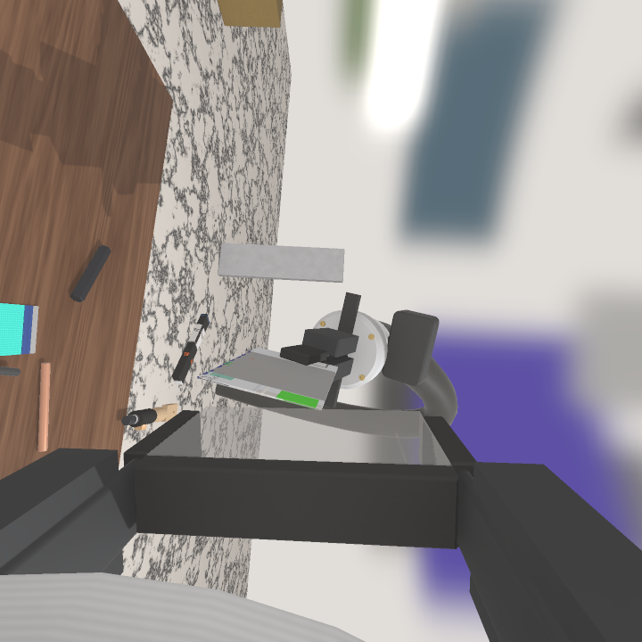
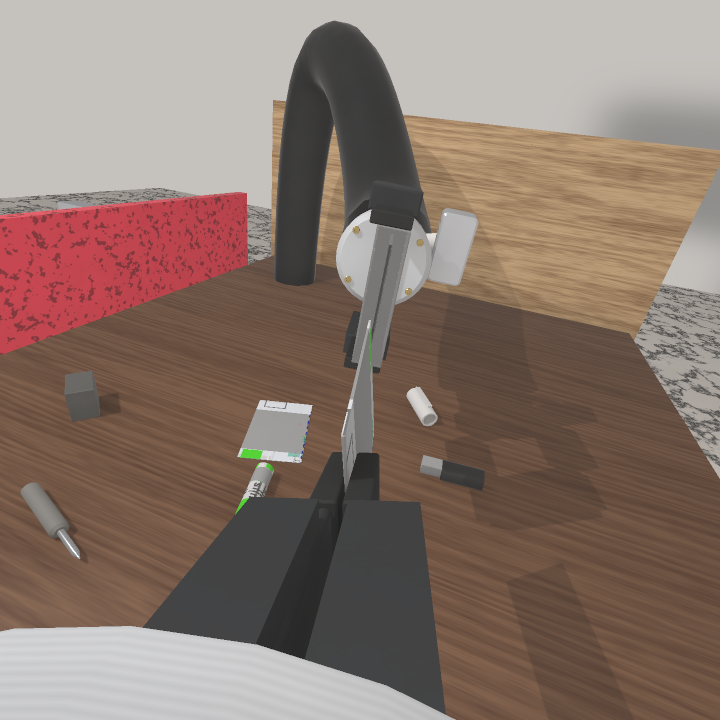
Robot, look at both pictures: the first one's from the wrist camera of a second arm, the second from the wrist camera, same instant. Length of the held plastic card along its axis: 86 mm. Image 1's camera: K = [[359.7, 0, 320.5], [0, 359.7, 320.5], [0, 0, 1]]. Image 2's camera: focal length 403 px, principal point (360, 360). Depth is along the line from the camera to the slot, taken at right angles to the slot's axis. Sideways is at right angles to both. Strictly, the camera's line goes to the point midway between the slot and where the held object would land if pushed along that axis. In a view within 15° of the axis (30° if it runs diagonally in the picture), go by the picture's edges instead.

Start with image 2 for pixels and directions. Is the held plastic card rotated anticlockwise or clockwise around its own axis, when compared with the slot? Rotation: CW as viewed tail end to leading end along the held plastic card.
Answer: Anticlockwise

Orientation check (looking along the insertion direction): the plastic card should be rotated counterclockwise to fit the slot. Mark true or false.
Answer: False

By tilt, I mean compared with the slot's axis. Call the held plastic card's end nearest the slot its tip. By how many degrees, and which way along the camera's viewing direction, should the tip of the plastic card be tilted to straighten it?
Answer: 3° toward the camera

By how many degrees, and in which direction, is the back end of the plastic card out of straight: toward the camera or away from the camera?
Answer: 3°, toward the camera

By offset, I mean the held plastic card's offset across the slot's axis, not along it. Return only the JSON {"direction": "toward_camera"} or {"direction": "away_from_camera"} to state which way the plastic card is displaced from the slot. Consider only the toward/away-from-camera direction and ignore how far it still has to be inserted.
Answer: {"direction": "away_from_camera"}

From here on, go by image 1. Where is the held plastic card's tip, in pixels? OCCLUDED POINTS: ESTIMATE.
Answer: (257, 393)

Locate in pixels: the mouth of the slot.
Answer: (310, 431)

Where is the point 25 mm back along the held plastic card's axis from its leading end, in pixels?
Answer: (273, 379)

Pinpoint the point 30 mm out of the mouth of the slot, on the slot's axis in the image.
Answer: (318, 403)

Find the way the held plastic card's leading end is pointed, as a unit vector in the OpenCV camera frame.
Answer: [-0.12, 0.07, -0.99]

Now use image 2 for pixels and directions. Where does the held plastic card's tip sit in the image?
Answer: (371, 379)

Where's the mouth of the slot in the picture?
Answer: (378, 302)

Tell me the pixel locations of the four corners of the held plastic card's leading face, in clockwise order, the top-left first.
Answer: (368, 323), (371, 323), (374, 429), (372, 429)

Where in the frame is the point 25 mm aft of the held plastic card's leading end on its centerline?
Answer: (367, 407)

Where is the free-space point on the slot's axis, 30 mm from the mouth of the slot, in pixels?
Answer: (375, 324)

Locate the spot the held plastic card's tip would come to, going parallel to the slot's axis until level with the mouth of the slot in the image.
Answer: (375, 350)

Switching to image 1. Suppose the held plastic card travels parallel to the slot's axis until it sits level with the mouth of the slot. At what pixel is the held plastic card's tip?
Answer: (234, 419)

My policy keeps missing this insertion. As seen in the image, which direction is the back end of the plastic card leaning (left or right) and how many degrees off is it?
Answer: Right, 3 degrees

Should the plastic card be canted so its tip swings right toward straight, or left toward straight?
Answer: Right
